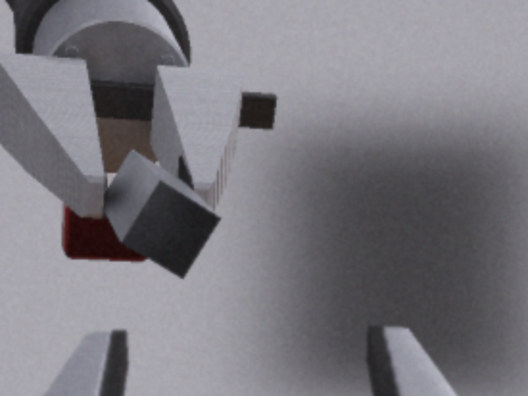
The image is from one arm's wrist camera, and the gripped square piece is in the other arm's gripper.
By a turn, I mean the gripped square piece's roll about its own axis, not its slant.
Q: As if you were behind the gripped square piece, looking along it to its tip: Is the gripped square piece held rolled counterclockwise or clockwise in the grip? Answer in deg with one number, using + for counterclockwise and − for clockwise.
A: 28
